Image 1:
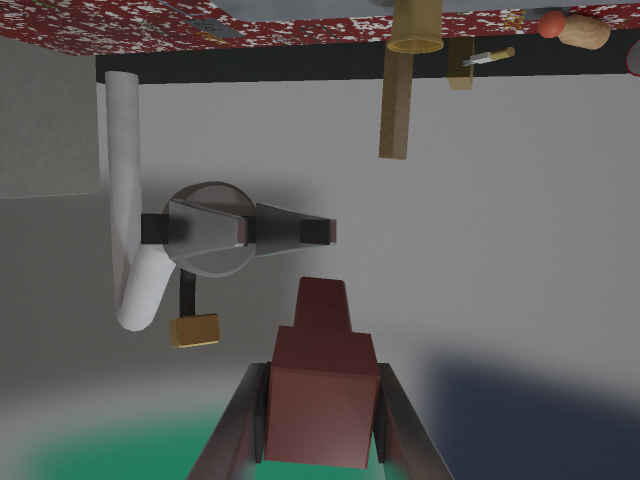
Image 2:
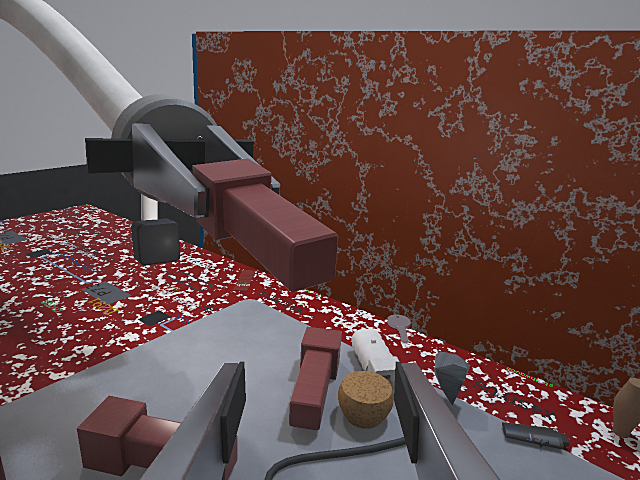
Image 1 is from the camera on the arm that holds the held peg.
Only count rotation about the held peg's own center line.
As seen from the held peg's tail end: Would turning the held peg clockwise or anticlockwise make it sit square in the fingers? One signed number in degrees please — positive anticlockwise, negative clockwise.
+5.7
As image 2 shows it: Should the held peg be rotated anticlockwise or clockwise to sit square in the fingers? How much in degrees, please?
5.7° clockwise
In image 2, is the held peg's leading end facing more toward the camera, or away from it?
toward
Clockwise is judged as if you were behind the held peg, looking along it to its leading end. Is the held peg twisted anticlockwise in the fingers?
no
